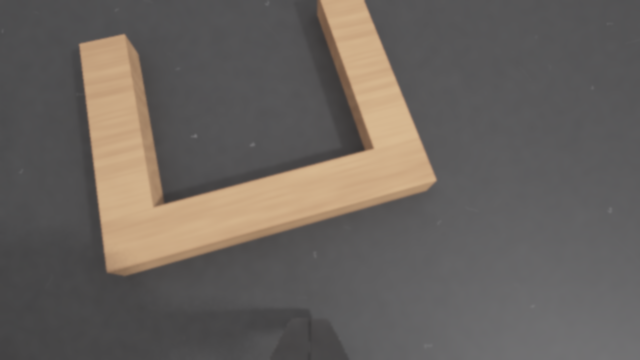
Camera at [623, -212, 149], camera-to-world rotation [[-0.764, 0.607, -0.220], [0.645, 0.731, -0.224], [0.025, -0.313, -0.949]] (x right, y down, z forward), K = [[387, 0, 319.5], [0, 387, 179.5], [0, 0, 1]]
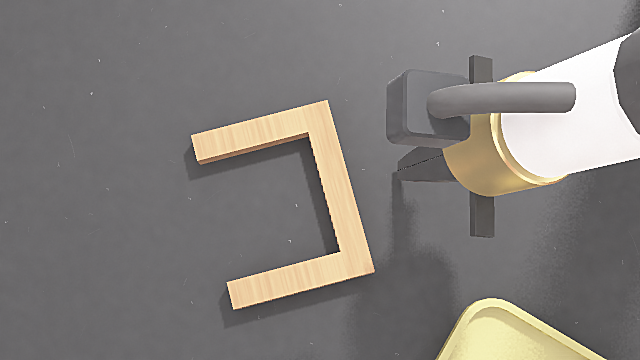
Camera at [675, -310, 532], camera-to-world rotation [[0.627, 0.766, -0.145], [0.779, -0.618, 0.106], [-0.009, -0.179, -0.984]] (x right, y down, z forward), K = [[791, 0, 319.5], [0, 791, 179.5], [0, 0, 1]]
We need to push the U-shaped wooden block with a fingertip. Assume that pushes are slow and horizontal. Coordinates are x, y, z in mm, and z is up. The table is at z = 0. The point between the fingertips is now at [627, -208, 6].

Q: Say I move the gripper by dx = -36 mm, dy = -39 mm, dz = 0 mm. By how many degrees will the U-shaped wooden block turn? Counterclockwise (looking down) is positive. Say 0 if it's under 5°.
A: 9
